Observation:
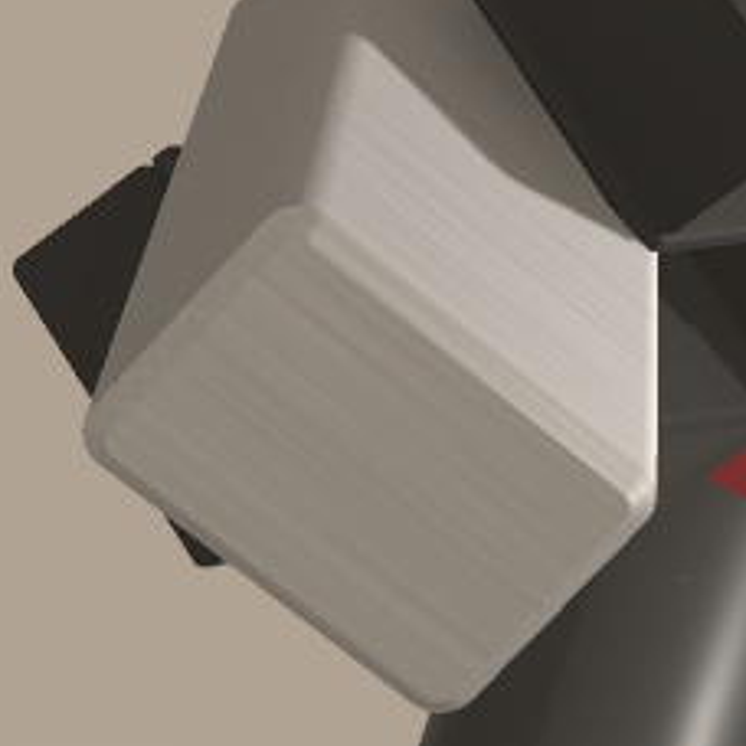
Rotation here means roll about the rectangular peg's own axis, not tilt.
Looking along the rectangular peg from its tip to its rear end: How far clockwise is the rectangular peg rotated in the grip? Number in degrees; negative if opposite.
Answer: -10
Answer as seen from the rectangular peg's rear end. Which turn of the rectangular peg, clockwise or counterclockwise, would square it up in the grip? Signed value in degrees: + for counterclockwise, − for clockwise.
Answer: 10
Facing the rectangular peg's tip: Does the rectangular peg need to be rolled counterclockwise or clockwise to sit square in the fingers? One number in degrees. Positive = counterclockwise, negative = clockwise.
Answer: -10
